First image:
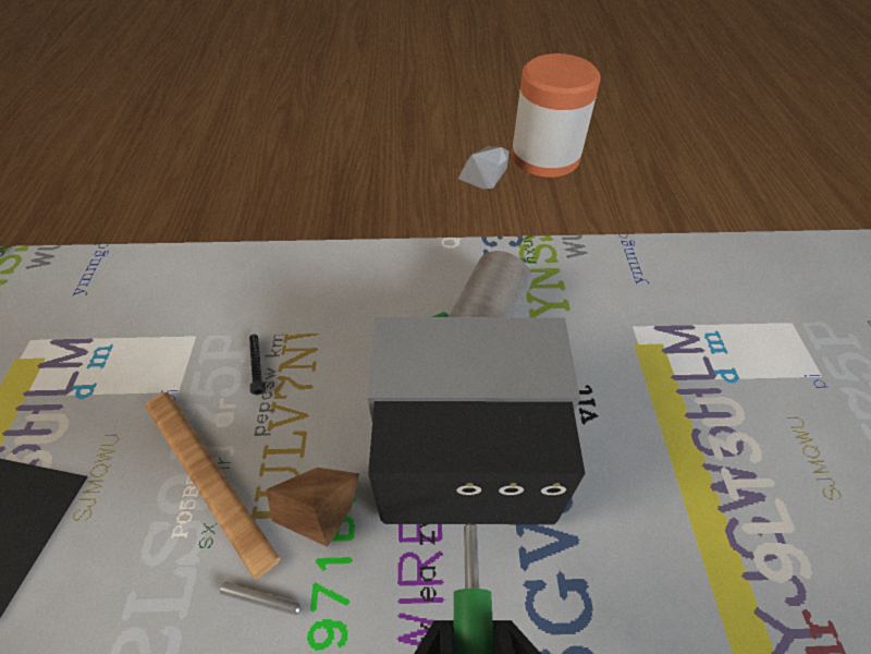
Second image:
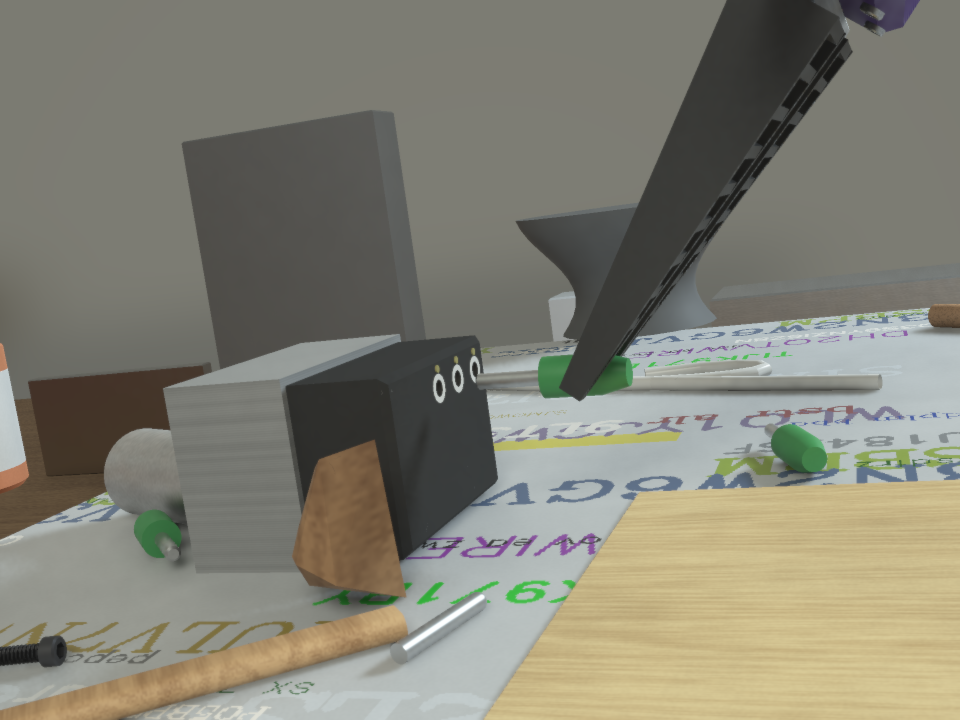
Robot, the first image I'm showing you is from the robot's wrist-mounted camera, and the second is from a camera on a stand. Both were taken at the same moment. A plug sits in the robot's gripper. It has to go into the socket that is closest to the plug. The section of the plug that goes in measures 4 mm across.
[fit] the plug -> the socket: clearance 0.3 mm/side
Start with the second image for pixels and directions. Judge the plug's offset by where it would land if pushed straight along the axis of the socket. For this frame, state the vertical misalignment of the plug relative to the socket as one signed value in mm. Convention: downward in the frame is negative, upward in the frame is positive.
+1.0 mm
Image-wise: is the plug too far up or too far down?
Too far up
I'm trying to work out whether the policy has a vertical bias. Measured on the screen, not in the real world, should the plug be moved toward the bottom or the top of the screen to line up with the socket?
Bottom
